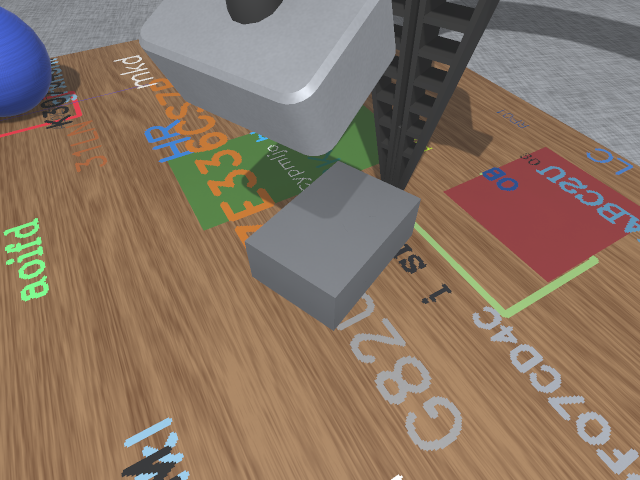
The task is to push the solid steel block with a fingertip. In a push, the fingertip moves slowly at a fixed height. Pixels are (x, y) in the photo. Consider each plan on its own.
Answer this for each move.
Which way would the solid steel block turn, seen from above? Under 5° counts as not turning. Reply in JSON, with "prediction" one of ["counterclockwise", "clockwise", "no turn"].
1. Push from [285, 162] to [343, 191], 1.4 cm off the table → {"prediction": "clockwise"}
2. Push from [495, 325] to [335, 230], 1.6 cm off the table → {"prediction": "no turn"}
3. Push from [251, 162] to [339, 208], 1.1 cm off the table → {"prediction": "clockwise"}
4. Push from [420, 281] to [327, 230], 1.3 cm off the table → {"prediction": "no turn"}
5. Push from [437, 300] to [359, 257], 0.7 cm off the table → {"prediction": "no turn"}
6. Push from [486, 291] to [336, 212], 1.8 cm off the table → {"prediction": "counterclockwise"}
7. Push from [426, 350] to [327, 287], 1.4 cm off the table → {"prediction": "clockwise"}
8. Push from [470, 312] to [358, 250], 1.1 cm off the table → {"prediction": "no turn"}
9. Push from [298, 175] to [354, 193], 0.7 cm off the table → {"prediction": "clockwise"}
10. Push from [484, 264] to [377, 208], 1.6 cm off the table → {"prediction": "counterclockwise"}
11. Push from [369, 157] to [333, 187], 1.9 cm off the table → {"prediction": "counterclockwise"}
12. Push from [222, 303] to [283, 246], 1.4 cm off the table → {"prediction": "clockwise"}
